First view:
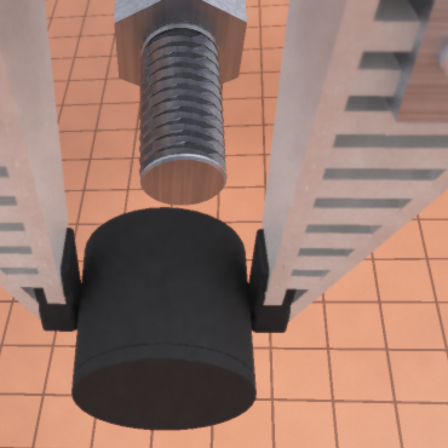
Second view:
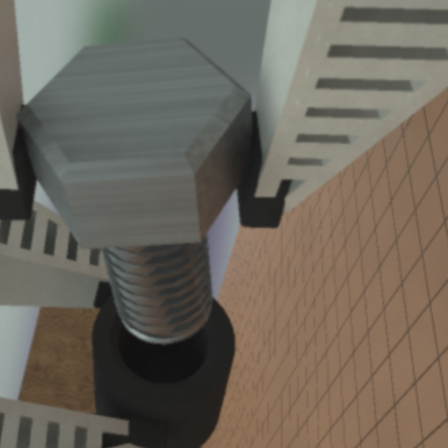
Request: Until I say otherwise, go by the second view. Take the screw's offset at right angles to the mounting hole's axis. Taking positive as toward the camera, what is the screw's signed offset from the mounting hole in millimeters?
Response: +4.0 mm
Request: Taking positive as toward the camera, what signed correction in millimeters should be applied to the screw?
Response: -4.0 mm
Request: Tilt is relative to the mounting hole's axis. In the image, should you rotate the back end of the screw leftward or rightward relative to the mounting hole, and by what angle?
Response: Rightward, 8°
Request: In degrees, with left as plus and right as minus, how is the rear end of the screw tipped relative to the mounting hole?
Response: +8°
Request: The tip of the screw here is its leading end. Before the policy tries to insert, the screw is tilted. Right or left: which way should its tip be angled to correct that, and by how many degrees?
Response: Left, 8 degrees
